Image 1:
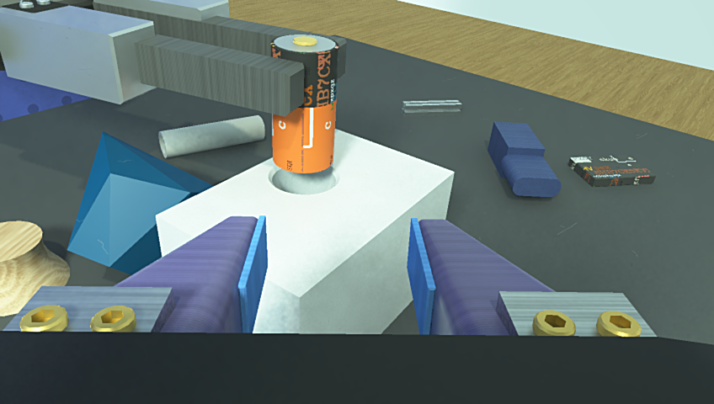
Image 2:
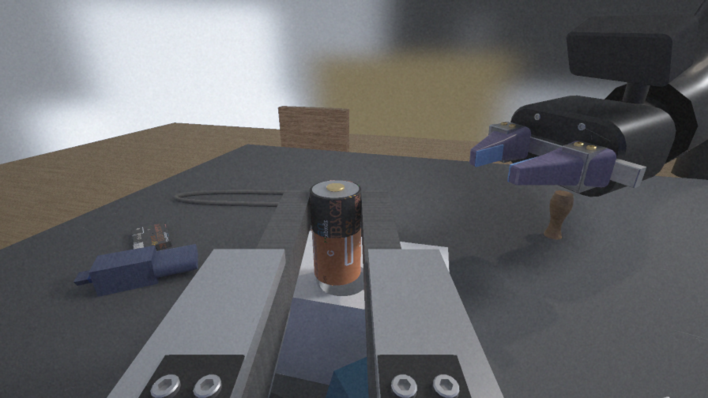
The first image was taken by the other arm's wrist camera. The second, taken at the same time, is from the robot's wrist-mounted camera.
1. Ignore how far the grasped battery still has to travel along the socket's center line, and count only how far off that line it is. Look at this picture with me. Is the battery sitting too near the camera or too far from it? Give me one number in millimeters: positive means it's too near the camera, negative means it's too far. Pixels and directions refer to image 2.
+1.8 mm
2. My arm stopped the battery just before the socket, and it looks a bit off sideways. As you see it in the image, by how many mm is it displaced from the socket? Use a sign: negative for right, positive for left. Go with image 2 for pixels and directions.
+3.0 mm
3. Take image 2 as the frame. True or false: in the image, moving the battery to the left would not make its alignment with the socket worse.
False
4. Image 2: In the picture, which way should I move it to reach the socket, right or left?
right
